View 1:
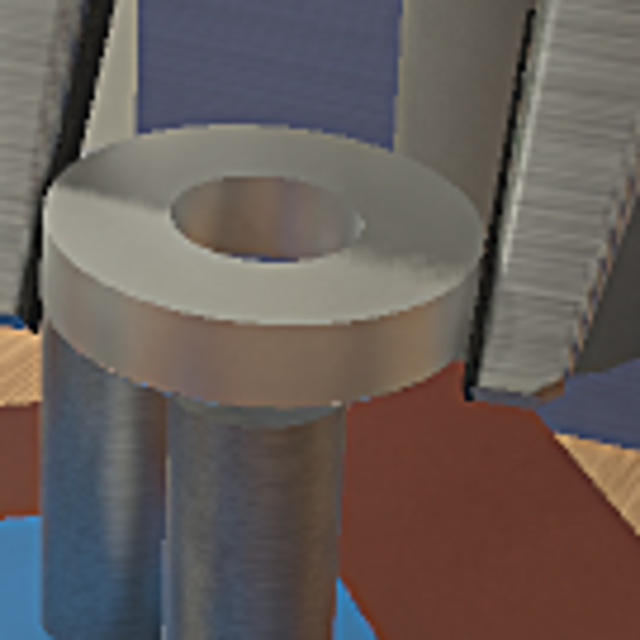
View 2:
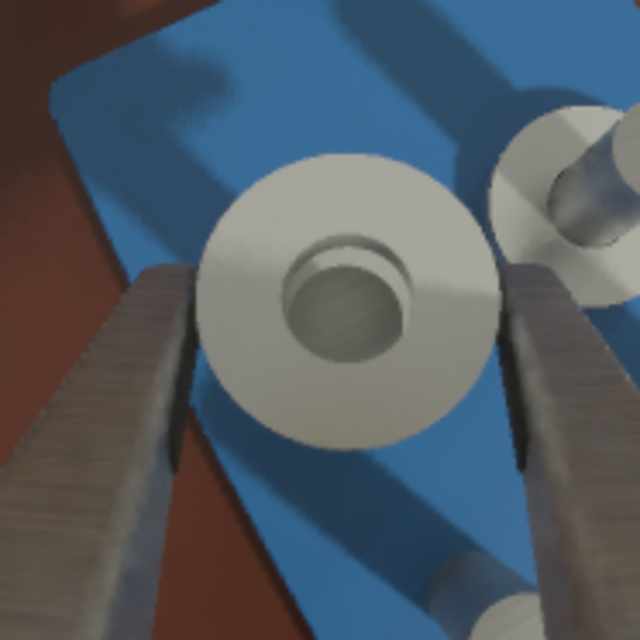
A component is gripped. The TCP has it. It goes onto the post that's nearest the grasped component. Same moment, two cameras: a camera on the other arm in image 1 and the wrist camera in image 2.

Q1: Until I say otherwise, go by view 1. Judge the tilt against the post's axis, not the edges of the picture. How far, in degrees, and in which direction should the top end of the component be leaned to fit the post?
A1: 2° to the left

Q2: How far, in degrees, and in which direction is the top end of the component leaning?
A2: 2° to the right

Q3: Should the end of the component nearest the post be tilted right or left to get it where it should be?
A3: right

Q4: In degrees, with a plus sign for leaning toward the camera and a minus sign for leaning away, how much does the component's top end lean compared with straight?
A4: +4°

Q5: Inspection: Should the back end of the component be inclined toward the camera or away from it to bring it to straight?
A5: The back end should be inclined 4° away from the camera.

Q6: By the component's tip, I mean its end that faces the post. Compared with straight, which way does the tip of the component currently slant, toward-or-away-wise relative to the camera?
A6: Away from the camera

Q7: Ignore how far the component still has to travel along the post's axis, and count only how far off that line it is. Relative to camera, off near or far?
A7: Near

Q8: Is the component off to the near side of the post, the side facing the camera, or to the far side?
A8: near
